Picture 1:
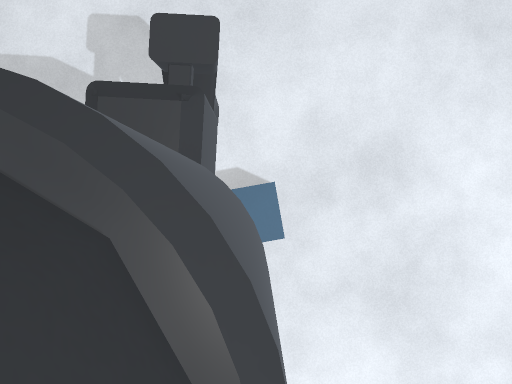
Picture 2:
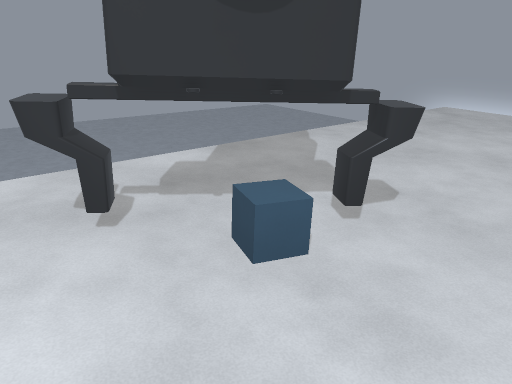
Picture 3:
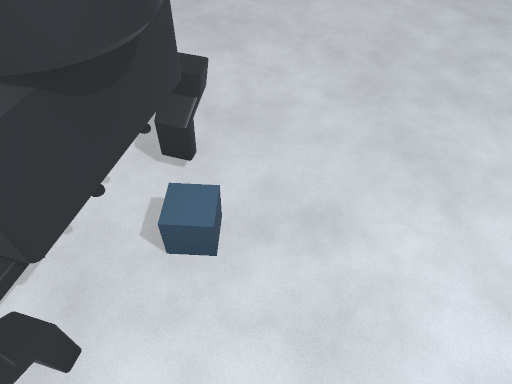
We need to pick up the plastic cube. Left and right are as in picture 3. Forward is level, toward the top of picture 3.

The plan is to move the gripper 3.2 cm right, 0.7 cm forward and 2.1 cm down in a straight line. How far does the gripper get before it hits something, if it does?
About 1.9 cm
